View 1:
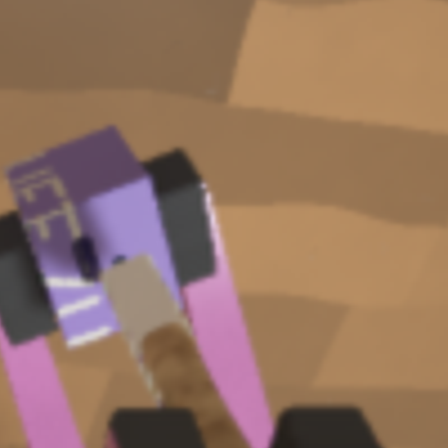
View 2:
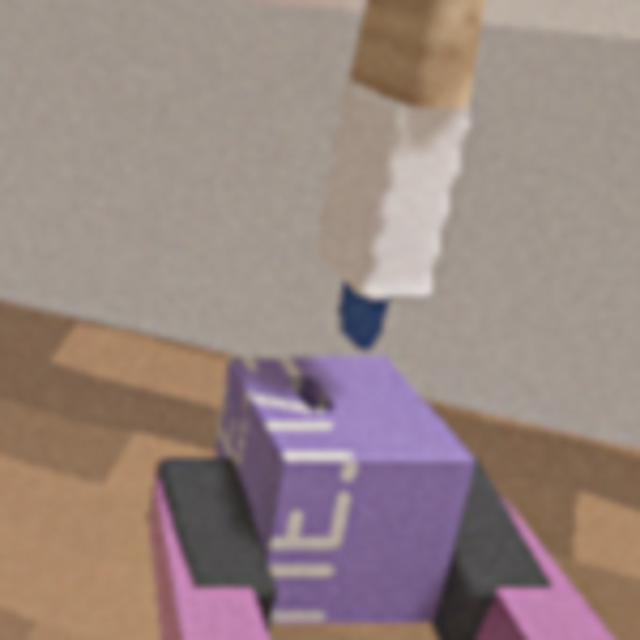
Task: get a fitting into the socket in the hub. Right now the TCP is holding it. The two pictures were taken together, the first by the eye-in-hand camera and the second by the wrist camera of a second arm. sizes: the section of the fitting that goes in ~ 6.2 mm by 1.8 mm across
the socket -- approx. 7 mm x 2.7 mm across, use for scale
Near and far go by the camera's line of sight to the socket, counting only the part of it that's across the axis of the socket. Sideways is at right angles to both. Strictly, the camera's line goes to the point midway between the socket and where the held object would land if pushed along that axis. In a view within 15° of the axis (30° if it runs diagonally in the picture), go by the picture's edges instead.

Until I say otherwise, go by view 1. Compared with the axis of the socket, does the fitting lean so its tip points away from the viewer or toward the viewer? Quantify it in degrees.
0.6 deg toward

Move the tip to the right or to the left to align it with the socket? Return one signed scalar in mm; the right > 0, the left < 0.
-3.1

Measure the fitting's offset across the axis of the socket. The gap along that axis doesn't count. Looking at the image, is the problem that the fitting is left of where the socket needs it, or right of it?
It's right of it.

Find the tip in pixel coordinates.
(122, 270)

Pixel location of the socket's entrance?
(87, 260)

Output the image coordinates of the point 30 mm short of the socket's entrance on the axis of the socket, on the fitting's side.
(159, 408)

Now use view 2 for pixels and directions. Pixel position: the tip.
(355, 340)

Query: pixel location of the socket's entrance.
(310, 393)

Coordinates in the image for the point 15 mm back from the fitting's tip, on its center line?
(389, 166)

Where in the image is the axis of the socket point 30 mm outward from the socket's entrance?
(374, 33)

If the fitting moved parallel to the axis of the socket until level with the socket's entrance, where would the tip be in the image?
(345, 392)

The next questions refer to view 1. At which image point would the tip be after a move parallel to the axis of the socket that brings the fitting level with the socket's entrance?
(112, 250)
